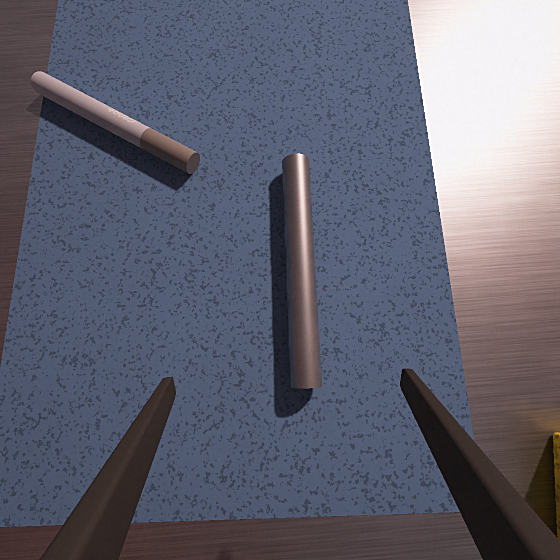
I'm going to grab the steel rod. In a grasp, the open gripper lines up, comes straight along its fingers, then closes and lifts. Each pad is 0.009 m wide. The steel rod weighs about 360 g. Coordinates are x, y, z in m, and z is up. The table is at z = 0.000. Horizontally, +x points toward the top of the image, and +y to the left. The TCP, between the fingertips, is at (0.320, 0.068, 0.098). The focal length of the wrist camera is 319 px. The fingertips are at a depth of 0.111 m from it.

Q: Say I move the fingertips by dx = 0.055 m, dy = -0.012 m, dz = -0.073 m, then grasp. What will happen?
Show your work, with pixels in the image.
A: Open fingertips: (239, 278) and (369, 274)
Their height above the table: 0.025 m
Way in: clear.
Between the pads: nothing. They close 0.003 m short of it.
Answer: The fingers miss it, and close on air.

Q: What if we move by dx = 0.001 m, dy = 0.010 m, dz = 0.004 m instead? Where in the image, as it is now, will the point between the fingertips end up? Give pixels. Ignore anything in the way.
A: (258, 378)

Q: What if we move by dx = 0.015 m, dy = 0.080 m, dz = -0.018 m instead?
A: (93, 338)

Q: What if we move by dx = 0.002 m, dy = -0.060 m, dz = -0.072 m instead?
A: (389, 365)

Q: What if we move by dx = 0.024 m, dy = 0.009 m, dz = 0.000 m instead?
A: (263, 312)

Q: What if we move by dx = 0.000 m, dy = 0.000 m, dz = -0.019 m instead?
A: (286, 377)

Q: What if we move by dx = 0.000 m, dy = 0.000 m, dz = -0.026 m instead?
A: (286, 375)

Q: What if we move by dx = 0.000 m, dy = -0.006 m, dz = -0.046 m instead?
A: (298, 372)

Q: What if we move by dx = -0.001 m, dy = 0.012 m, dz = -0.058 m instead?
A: (262, 373)
